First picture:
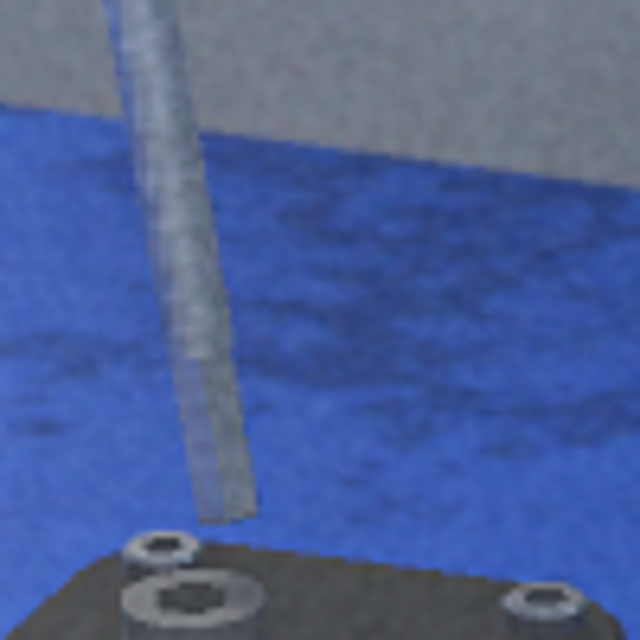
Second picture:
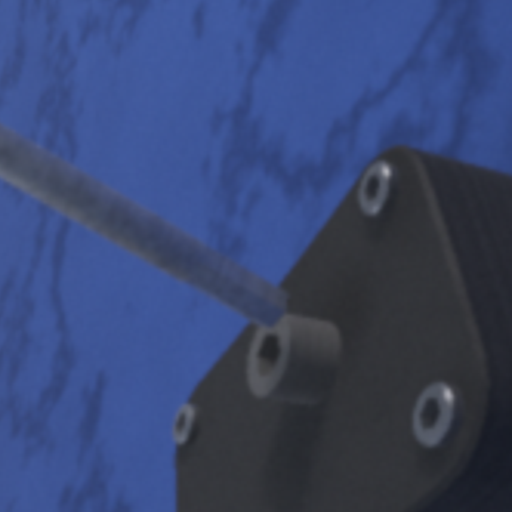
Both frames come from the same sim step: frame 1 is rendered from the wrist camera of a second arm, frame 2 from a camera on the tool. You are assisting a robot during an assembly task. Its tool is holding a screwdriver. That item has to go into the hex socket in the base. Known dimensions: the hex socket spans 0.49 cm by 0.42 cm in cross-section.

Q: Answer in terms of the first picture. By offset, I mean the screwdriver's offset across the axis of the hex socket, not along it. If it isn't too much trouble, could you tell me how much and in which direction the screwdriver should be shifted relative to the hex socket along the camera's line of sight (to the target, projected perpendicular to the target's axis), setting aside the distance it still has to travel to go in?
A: 5.6 mm toward the camera
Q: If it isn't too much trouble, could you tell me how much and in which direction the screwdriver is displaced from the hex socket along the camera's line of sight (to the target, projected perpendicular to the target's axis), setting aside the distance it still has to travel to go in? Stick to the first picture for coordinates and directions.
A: 5.6 mm away from the camera
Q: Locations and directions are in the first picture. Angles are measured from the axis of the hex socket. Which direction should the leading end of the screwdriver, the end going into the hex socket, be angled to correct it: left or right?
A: left
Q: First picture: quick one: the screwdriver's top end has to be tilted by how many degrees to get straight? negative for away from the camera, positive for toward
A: +14°
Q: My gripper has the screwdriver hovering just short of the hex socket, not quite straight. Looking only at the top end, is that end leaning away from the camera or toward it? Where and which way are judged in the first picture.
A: Away from the camera.
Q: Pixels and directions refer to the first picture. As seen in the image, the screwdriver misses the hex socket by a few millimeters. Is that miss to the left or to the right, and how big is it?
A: To the right, 2.3 mm
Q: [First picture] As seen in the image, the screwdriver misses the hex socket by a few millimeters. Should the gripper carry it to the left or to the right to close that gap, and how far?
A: To the left, 2.3 mm
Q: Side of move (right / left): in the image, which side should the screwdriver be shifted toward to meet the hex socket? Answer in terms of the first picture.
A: Left
